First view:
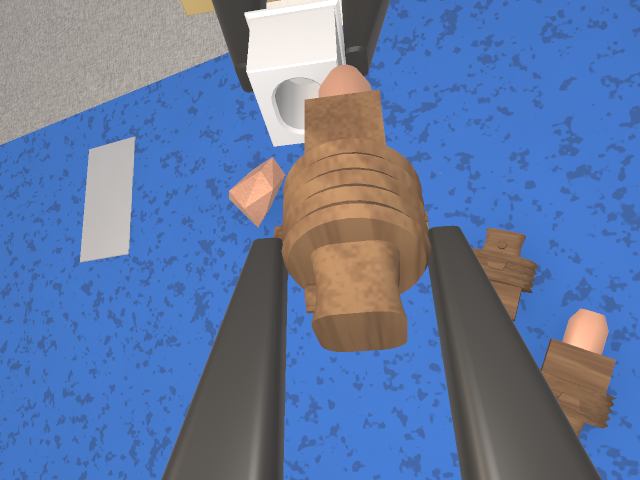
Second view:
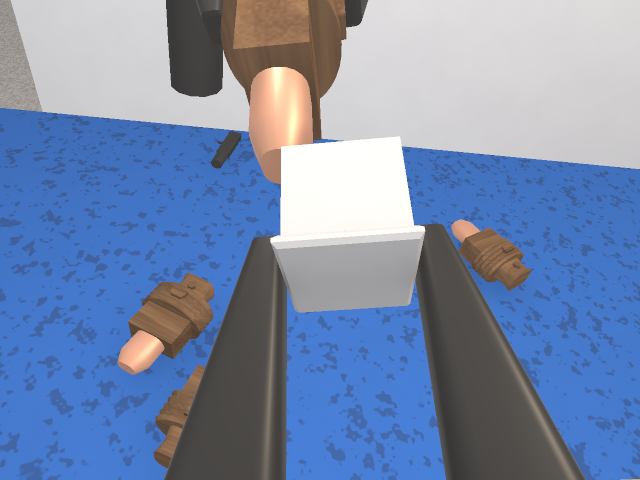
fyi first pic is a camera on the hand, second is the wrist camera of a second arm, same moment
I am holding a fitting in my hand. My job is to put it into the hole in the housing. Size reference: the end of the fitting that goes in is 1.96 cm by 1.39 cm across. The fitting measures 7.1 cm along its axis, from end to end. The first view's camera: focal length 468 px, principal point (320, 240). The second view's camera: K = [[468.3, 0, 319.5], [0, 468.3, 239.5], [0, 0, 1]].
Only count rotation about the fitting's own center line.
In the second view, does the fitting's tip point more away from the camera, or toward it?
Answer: Toward
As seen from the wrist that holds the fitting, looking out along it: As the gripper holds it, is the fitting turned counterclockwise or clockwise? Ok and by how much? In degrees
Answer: 3° counterclockwise
